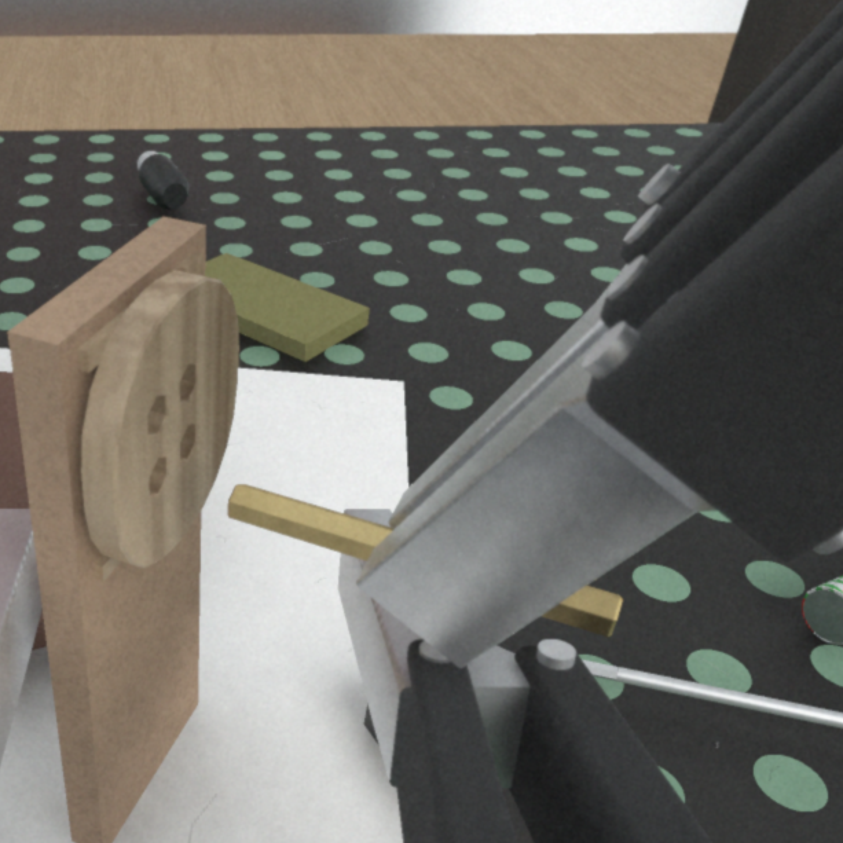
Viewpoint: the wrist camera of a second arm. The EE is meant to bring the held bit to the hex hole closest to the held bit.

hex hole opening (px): (159, 476)
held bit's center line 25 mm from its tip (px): (408, 553)
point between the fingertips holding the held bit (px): (431, 574)
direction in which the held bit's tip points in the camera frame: [-0.88, -0.27, 0.38]

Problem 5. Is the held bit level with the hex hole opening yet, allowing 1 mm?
no
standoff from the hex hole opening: 12 mm
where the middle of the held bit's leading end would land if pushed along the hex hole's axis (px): (158, 476)
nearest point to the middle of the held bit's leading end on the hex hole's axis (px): (234, 499)

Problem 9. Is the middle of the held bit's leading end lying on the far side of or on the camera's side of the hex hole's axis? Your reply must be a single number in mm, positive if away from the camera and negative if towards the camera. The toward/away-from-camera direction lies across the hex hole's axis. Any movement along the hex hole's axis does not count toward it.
0

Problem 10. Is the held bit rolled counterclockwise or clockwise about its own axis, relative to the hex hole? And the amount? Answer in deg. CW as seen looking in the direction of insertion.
2° clockwise

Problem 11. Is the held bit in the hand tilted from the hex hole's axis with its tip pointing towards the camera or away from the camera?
away
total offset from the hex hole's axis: 0 mm
